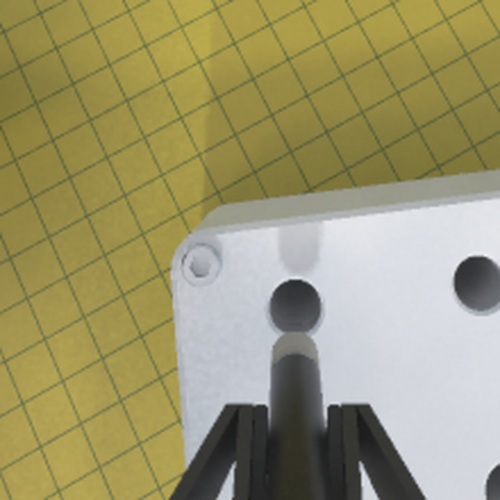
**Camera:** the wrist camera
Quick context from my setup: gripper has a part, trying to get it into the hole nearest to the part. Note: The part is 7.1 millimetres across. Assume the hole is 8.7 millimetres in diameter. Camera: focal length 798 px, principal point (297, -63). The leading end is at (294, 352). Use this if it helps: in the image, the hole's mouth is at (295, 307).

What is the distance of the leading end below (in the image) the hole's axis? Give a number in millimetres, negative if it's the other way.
4.4
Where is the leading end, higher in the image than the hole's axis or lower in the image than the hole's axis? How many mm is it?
4.4 mm lower
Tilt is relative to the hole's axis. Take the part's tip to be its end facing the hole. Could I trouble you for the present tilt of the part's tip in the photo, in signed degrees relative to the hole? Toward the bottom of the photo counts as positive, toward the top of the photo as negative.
-8°
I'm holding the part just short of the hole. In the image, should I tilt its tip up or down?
Down
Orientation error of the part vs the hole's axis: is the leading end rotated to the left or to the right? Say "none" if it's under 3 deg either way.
none
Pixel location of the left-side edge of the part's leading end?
(277, 353)
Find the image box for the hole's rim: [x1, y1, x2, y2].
[269, 279, 321, 336]
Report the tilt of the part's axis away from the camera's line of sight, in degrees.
22
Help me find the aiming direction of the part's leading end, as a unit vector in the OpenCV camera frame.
[-0.02, 0.09, 1.00]
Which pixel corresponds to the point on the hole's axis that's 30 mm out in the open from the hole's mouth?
(295, 360)
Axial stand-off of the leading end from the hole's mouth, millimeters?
Can't tell exactly from nearly end-on: roughly 7 to 23 mm. A side view would help.
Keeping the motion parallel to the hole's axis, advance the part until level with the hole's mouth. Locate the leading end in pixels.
(294, 337)
